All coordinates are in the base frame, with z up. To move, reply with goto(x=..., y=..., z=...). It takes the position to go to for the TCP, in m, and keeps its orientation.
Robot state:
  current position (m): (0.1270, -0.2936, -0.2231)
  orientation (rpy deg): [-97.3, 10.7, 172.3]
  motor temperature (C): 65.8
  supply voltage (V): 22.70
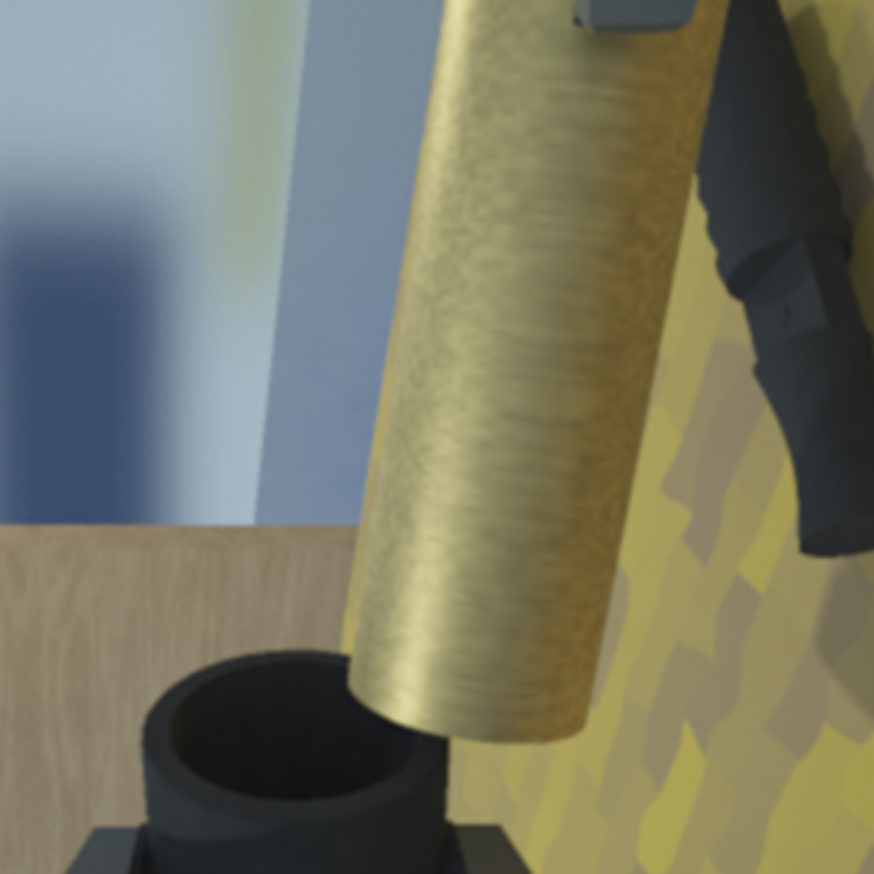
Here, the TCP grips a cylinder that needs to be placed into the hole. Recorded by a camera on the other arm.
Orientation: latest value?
[-97.3, 10.7, 172.3]

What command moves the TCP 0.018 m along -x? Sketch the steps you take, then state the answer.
Now at (0.1270, -0.2936, -0.2231)
Move by (-0.0180, 0.0000, 0.0000)
x: 0.1270 - 0.0180 = 0.1090
y: -0.2936 + 0.0000 = -0.2936
z: -0.2231 + 0.0000 = -0.2231
Final answer: goto(x=0.1090, y=-0.2936, z=-0.2231)
